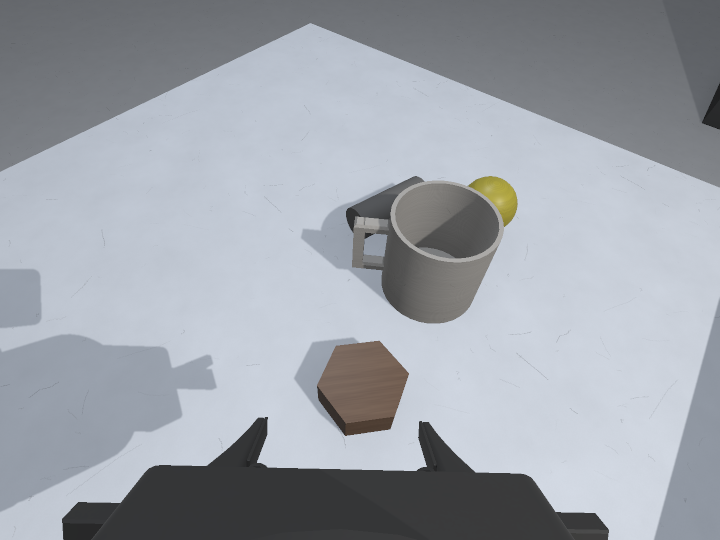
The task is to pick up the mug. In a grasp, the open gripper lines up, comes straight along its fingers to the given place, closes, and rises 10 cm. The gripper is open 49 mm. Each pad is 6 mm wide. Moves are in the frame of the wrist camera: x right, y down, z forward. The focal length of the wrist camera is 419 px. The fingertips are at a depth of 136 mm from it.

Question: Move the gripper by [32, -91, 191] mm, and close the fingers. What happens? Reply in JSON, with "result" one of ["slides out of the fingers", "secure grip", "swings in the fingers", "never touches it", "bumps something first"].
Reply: {"result": "secure grip"}

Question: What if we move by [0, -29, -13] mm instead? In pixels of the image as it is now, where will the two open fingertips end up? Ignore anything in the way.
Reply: [258, 340] and [424, 346]

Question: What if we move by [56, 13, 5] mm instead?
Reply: [438, 459] and [582, 462]
